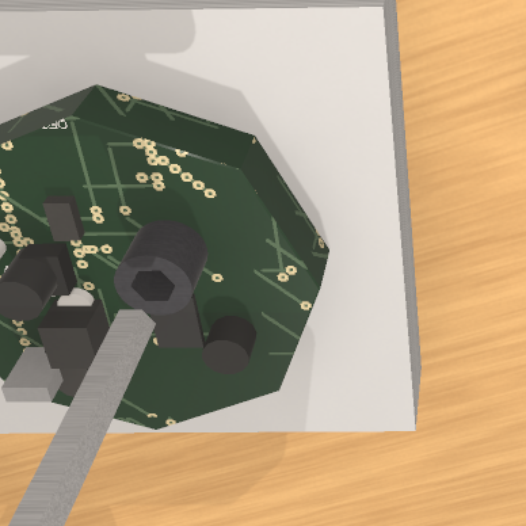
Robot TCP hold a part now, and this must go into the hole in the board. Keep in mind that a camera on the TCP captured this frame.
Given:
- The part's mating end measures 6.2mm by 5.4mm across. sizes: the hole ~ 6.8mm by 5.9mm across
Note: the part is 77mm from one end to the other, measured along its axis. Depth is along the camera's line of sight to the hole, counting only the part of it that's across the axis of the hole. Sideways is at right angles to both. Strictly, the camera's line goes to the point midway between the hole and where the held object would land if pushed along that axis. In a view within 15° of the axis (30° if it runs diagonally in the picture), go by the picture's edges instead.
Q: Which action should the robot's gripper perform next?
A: It's lined up and straight, so push it straight in.
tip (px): (135, 322)
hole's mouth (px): (153, 286)
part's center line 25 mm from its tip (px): (61, 474)
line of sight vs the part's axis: 48°
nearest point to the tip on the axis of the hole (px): (135, 321)
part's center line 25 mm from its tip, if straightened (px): (61, 474)
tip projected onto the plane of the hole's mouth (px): (152, 286)
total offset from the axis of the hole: 0 mm
